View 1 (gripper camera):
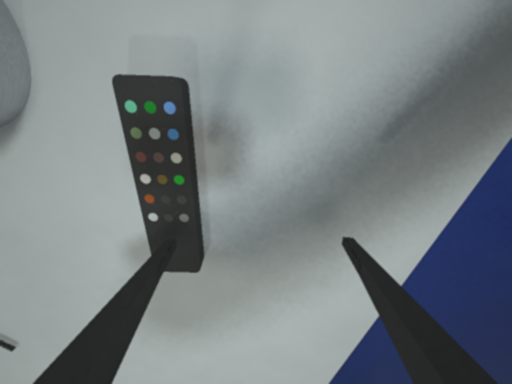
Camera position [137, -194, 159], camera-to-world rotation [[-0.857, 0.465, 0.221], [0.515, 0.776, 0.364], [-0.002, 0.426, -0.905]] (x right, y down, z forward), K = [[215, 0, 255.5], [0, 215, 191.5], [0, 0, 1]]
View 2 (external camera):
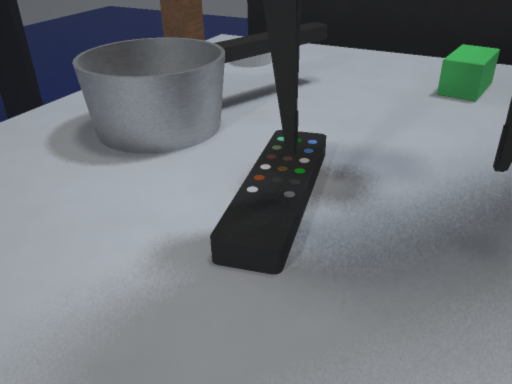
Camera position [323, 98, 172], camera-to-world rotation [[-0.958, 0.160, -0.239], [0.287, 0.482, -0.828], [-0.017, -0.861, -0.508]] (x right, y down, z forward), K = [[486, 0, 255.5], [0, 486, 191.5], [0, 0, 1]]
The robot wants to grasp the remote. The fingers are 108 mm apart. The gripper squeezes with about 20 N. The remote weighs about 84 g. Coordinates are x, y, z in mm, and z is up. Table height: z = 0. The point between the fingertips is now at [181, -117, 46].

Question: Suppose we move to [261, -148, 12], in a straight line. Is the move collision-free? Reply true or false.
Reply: true

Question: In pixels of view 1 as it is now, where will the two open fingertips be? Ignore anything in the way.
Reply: [91, 229] and [221, 227]
